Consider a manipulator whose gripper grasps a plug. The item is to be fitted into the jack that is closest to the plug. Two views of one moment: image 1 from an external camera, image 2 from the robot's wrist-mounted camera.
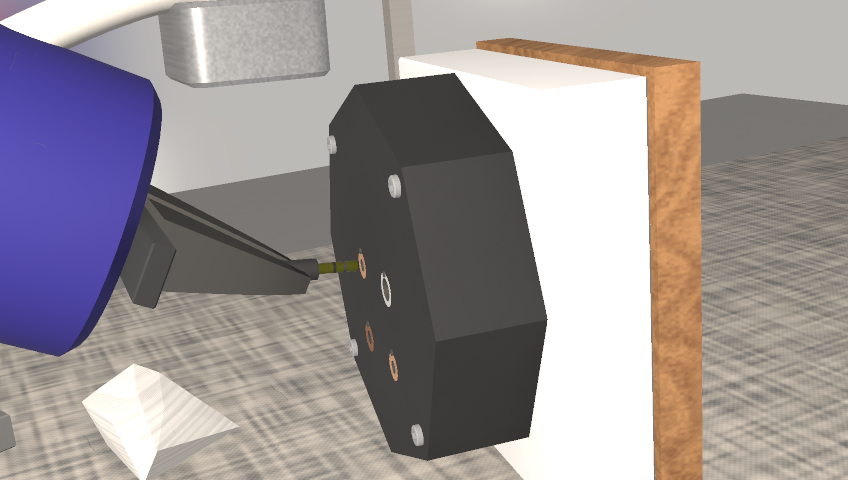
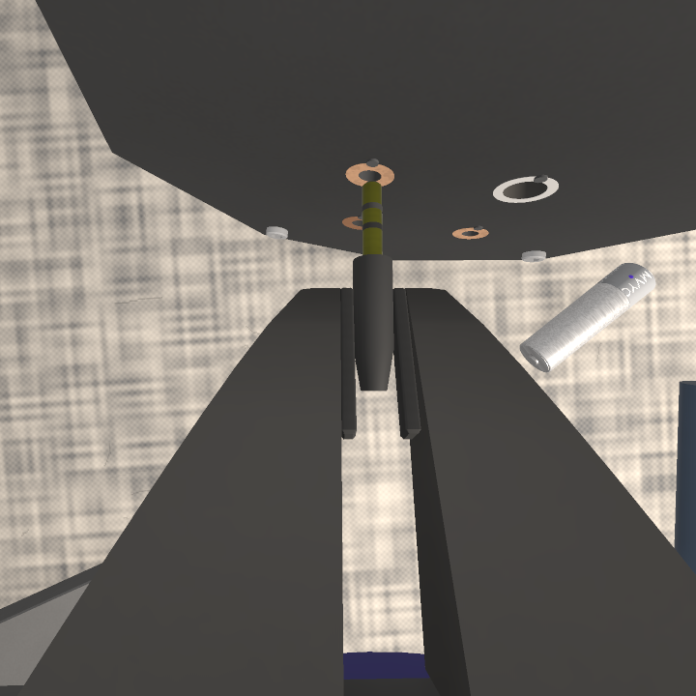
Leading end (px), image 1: (357, 265)
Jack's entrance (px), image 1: (362, 265)
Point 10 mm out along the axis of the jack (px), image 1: (332, 270)
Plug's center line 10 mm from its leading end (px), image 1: (328, 268)
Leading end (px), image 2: (371, 184)
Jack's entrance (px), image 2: (369, 175)
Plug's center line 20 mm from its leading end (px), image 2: (372, 295)
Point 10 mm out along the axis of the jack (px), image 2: (364, 232)
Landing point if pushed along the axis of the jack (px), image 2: (372, 175)
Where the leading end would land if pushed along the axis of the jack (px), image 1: (362, 264)

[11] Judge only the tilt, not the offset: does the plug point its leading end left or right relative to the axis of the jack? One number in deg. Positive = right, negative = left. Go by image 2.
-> -5

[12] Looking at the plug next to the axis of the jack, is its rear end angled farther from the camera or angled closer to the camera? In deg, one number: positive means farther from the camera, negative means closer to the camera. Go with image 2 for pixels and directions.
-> -6

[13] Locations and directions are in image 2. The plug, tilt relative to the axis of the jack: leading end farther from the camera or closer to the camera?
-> Farther

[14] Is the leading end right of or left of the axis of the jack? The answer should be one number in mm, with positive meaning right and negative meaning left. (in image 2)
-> 0.5
